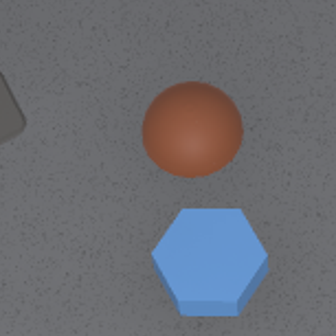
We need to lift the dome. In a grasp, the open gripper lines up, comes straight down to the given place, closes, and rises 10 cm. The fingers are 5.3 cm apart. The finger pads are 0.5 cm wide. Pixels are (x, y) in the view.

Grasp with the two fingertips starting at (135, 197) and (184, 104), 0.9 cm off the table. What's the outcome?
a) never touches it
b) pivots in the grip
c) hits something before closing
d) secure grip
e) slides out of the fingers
c
